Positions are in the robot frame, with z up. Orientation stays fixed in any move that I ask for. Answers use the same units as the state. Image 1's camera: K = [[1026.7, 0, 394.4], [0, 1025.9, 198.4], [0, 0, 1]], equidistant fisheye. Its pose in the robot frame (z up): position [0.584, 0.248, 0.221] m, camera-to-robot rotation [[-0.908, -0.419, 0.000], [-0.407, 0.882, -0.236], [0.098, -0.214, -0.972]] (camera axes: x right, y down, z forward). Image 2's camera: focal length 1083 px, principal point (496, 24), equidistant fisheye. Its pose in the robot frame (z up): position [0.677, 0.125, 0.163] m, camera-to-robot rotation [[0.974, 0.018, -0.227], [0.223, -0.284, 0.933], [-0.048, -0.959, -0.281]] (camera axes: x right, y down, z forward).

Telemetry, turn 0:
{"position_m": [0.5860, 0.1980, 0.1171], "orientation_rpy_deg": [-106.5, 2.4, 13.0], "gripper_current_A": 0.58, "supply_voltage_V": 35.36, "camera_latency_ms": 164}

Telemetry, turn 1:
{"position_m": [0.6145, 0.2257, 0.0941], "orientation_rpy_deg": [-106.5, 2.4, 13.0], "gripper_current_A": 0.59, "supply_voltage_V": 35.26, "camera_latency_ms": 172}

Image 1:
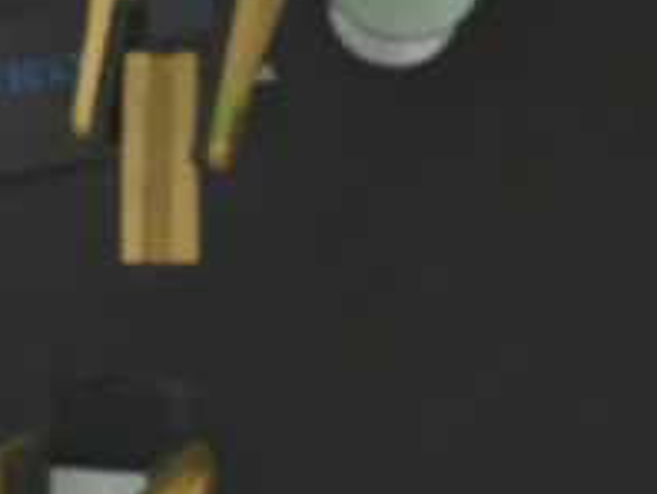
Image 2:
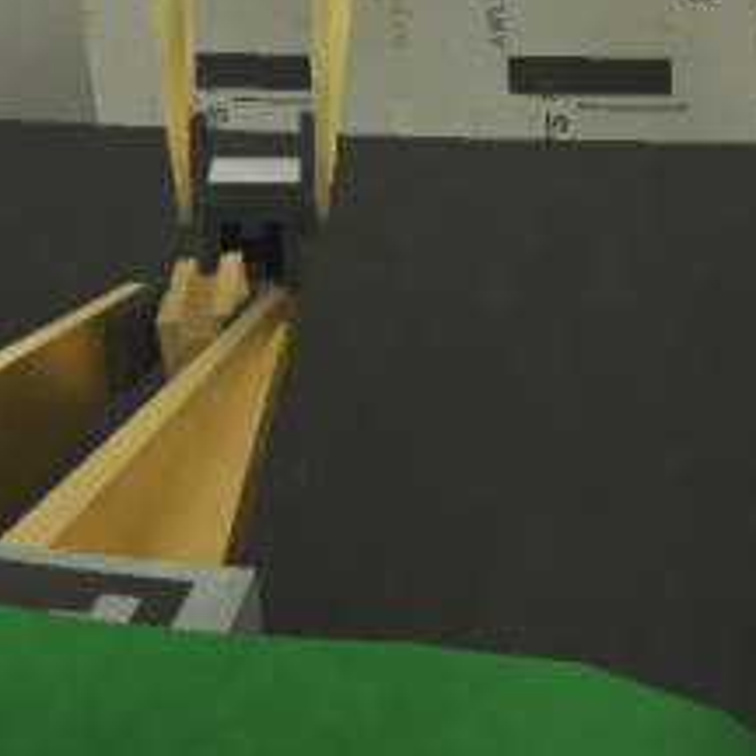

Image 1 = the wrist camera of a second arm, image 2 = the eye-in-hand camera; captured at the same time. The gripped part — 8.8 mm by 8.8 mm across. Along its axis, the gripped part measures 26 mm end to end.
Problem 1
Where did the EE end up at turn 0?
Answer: [0.5860, 0.1980, 0.1171]
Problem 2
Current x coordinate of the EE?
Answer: 0.6145
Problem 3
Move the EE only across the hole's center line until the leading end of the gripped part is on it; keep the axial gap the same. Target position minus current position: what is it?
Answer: [0.0042, 0.0017, -0.0010]
